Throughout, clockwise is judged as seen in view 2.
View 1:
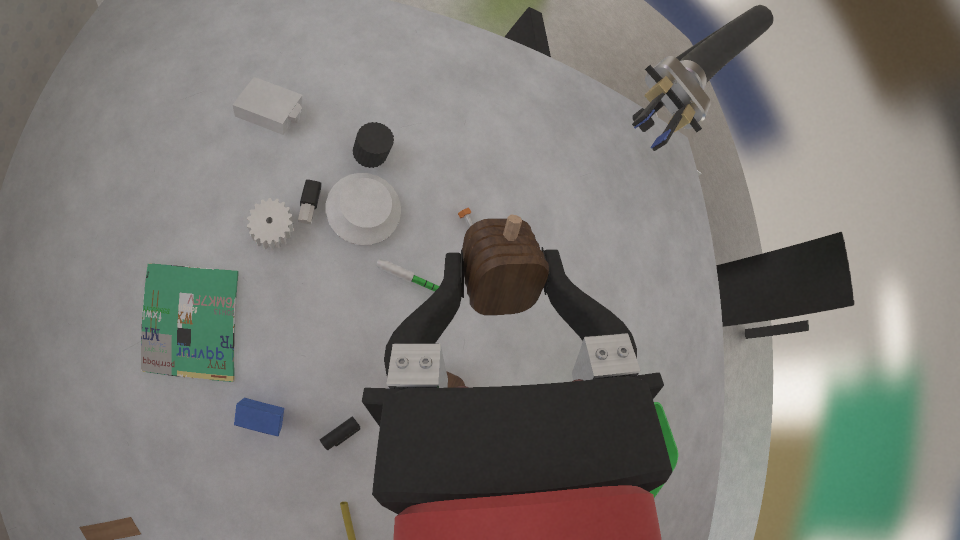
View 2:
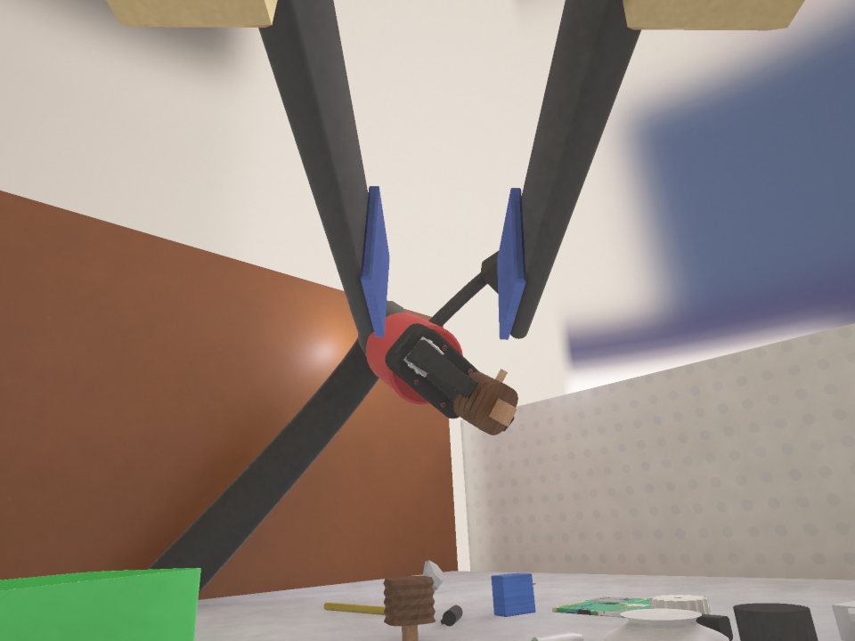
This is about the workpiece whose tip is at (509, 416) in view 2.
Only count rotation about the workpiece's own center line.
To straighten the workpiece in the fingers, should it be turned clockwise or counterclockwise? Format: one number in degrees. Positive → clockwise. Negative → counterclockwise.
11
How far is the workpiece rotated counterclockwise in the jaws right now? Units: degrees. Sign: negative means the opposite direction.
11
